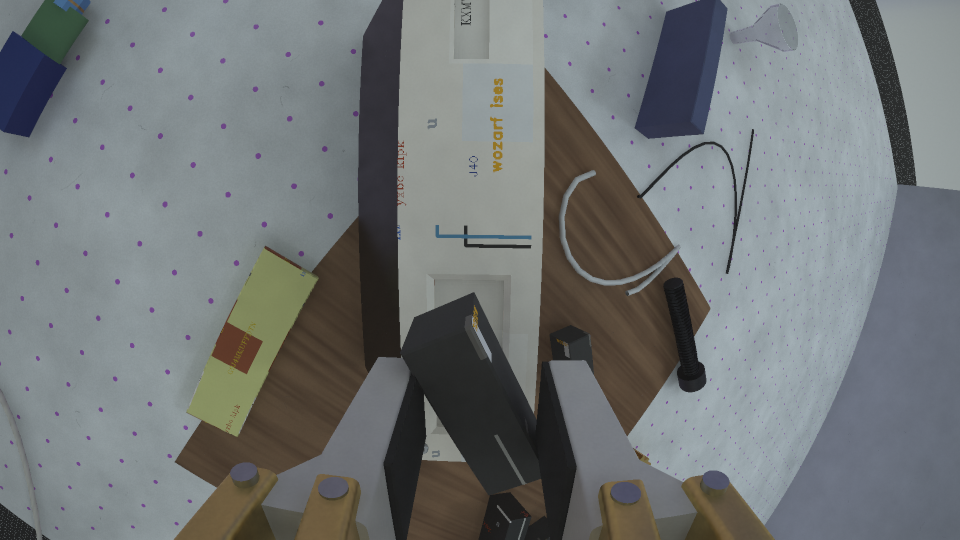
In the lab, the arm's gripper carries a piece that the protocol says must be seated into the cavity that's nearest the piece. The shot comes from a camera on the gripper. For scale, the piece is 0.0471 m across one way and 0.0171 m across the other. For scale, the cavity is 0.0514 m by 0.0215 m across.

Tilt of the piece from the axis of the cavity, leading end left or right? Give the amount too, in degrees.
1 deg left

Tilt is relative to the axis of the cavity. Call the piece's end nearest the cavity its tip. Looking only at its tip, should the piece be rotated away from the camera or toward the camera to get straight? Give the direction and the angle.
Away from the camera, 6°

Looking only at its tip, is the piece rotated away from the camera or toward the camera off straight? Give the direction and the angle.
Toward the camera, 6°

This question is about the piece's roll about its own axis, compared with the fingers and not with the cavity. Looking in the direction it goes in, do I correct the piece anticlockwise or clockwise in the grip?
clockwise

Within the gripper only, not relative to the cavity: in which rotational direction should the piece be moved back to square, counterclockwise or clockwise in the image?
Clockwise

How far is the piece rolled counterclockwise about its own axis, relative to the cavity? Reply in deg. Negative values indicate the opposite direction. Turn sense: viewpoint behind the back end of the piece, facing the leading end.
+25

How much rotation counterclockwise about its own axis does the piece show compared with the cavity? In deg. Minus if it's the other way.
+25

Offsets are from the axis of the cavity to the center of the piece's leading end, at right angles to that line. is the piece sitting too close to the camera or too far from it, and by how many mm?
too close to the camera, 3 mm

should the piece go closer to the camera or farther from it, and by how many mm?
farther from the camera, 3 mm

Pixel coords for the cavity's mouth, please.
(468, 360)

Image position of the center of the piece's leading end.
(481, 376)

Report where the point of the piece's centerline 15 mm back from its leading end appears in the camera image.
(481, 407)

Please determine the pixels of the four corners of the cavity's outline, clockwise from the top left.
(433, 280), (504, 281), (499, 430), (436, 429)

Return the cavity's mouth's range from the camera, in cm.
13.7 cm

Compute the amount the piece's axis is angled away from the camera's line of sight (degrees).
31

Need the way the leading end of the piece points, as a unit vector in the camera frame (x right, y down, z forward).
[0.02, -0.27, 0.96]

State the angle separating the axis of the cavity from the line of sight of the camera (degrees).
22

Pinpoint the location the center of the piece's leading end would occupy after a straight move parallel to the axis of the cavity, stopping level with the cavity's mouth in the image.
(482, 353)

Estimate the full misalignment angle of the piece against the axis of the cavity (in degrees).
6
